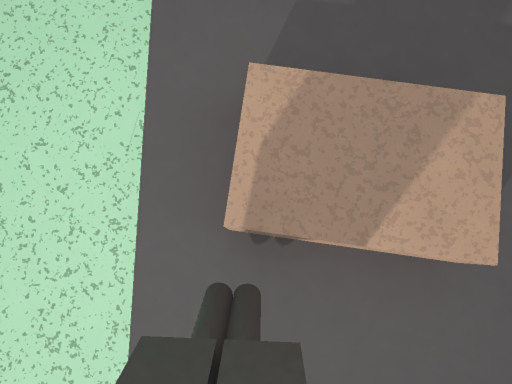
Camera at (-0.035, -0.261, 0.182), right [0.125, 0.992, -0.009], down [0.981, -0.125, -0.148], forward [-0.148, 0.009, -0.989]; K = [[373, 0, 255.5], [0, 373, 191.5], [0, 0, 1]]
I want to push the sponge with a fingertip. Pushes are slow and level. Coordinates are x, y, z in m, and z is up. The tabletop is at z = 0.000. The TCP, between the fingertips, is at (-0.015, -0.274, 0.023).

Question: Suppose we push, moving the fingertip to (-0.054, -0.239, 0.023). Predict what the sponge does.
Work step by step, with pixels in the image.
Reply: The push goes from (233, 299) to (304, 195).
In the image, it goes mostly up.
The center of mass is at (358, 167). Projected to the push's height, it's at (362, 163).
The push's line passes left of the center of mass.
Pushing up, left of the center of mass, turns it clockwise.
Answer: It slides, and turns clockwise by about 10° (seen from above).

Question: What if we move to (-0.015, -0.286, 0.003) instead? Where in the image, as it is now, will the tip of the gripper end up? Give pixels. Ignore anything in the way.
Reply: (210, 296)
